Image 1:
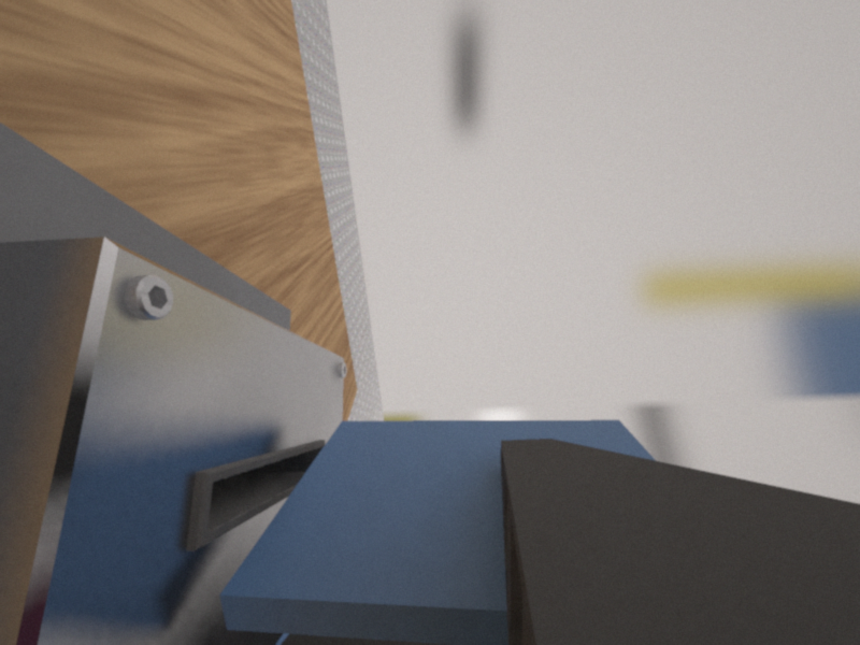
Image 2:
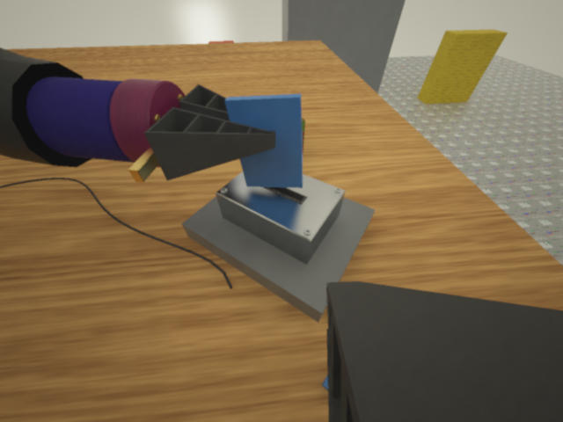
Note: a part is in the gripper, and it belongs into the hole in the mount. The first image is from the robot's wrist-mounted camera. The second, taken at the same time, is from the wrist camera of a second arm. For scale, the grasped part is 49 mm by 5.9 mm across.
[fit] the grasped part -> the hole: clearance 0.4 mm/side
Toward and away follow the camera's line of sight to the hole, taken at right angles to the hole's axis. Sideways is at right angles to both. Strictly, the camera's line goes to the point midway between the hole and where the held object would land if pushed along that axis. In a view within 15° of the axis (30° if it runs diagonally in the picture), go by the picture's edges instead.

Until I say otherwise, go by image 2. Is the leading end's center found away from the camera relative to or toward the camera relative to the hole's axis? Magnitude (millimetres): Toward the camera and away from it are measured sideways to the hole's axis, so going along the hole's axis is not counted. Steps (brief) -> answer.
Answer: Image 2: leading end at (274, 185), hole at (278, 188)
Image 1: leading end at (302, 491), hole at (285, 475)
Let g be the gap along the axis, d the offset away from image 2's camera, and s the offset to the right in image 2
s ≈ -3.4 mm
In image 2 it looks 2.8 mm out along the axis: 0.75 g + 0.66 d + 0.01 s = 2.8
In image 1 it looks 3.7 mm out along the axis: 0.92 g - 0.27 d + 0.28 s = 3.7
Solving: g = 4.7 mm, d = -1.1 mm
Answer: Toward, 1.1 mm

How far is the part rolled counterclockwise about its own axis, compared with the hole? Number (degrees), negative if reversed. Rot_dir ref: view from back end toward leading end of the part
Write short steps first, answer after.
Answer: Across its leading end, its midline runs from (247, 184) to (302, 185)
Matched to the hole, that would run from (252, 177) to (298, 194)
So it's rolled about 26° counterclockwise
Answer: 26

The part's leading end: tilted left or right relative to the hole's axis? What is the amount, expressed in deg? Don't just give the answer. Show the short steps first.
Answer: Leading end at (274, 185)
50 mm back along its center line: (267, 130)
If it were straight, that would be at (272, 131)
The difference has a component of 5.7 px left
At about 1.41 px/mm, that's 5.7 / 1.41 = 4.0 mm
Its back end leans asin(4.0 / 50) = 5° that way, so its leading end points right
Answer: Right, 5 degrees

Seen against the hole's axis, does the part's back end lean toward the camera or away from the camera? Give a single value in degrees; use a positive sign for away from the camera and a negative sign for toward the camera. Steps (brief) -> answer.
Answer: Leading end at (274, 185)
50 mm back along its center line: (267, 130)
If it were straight, that would be at (272, 131)
The difference has a component of 0.6 px away from the camera
At about 0.68 px/mm, that's 0.6 / 0.68 = 0.9 mm
Its back end leans asin(0.9 / 50) = 1° that way, so its leading end points toward the camera
Answer: 1

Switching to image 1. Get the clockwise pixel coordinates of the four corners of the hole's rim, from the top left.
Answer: (213, 482), (323, 446), (322, 471), (208, 532)

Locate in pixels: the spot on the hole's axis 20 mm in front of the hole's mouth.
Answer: (377, 471)

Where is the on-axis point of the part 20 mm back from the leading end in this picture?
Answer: (397, 493)

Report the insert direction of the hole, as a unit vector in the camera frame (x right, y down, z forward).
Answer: [-1.00, 0.05, 0.03]

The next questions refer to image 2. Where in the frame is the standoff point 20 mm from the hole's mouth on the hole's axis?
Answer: (278, 170)

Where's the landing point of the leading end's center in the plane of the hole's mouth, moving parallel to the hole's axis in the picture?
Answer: (274, 189)

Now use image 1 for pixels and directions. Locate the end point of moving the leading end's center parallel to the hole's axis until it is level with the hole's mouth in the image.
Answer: (279, 492)

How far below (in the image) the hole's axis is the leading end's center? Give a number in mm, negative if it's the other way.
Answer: 3.2
